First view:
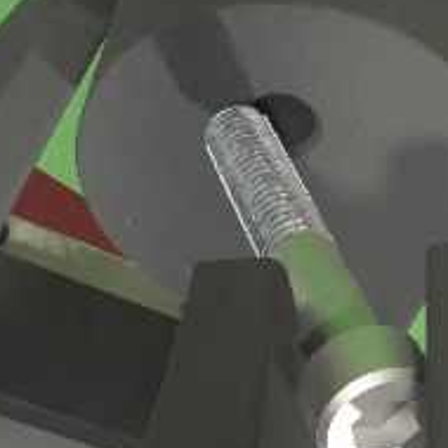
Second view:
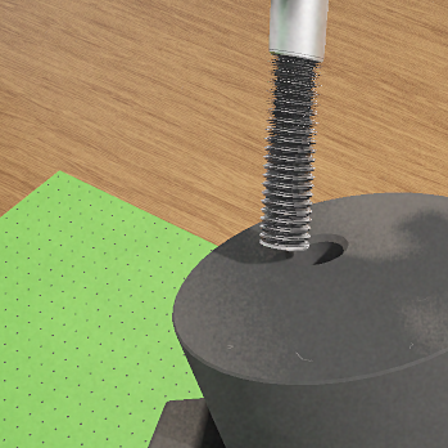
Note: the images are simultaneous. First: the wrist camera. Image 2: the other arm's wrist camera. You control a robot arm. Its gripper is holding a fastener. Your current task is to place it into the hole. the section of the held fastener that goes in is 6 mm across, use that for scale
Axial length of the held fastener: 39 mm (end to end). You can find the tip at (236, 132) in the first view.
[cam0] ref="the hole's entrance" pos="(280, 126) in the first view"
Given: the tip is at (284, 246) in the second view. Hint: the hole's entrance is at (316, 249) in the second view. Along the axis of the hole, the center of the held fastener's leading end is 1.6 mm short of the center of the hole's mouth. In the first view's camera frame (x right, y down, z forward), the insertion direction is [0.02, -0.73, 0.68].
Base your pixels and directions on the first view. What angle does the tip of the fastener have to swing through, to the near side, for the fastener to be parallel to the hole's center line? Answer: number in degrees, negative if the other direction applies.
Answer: 12
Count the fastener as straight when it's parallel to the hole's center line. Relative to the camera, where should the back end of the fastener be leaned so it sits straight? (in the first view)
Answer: Away from the camera
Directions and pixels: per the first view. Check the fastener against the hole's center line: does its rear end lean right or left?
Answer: Right
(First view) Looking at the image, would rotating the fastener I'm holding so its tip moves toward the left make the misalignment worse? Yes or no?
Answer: Yes
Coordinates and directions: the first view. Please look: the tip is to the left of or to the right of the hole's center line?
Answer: Left
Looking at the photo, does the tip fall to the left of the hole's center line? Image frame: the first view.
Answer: Yes
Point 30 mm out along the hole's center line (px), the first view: (238, 384)
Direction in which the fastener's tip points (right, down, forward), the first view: [-0.36, -0.60, 0.72]
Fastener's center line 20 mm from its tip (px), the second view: (296, 58)
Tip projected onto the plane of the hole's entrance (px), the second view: (288, 258)
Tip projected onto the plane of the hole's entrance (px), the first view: (238, 121)
